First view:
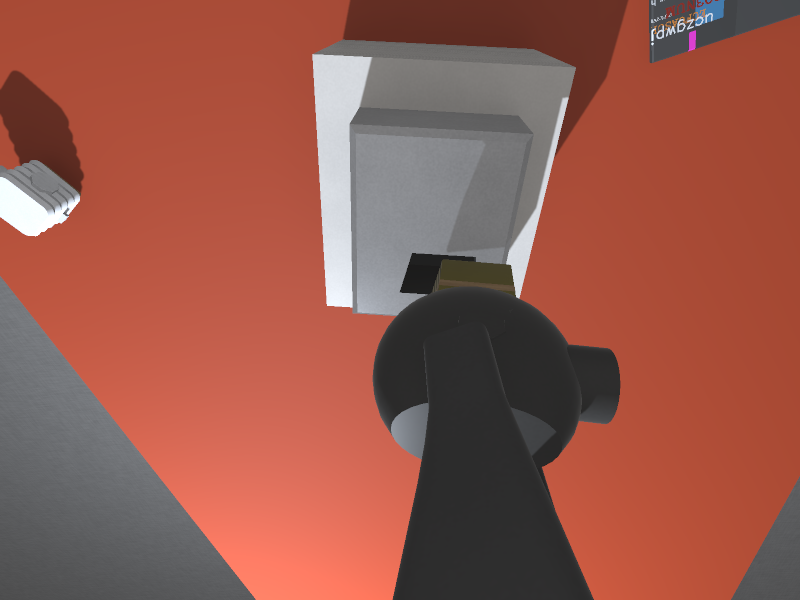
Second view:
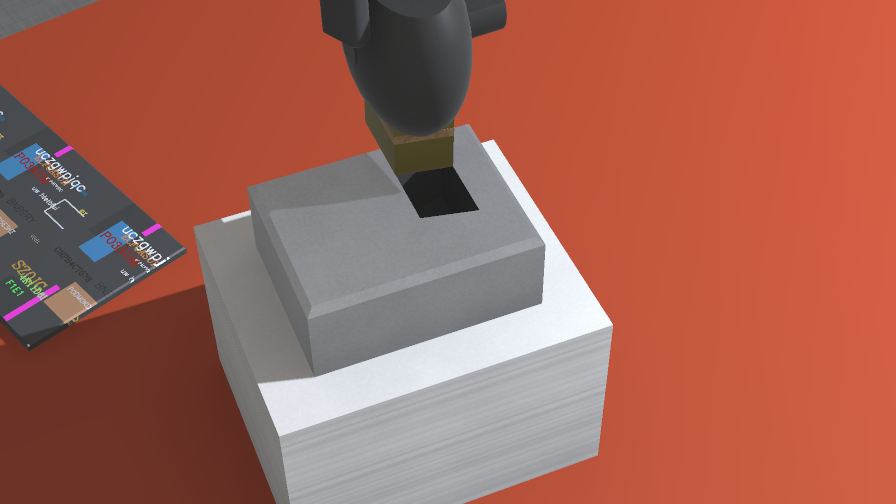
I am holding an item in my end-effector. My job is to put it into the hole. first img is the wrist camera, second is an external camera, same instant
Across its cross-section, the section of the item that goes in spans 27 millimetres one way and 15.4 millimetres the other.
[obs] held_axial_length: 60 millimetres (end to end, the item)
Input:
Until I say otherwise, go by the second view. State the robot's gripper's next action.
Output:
Swing the item's rear end 6 degrees farther from the camera, pivoting on its tip. Move the item 6.8 mm right and 7.4 mm closer to the camera. Then push it straight in.
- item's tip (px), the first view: (473, 282)
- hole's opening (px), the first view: (441, 275)
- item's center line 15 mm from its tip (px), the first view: (473, 309)
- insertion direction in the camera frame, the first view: [0.06, -0.56, 0.83]
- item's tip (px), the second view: (406, 142)
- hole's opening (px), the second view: (432, 185)
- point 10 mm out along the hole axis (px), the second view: (432, 158)
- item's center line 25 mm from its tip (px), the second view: (405, 76)
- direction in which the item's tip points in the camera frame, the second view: [-0.01, 0.61, 0.79]
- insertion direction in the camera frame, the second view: [0.01, 0.68, 0.73]
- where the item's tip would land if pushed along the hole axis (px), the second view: (407, 166)
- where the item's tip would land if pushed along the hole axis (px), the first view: (470, 267)
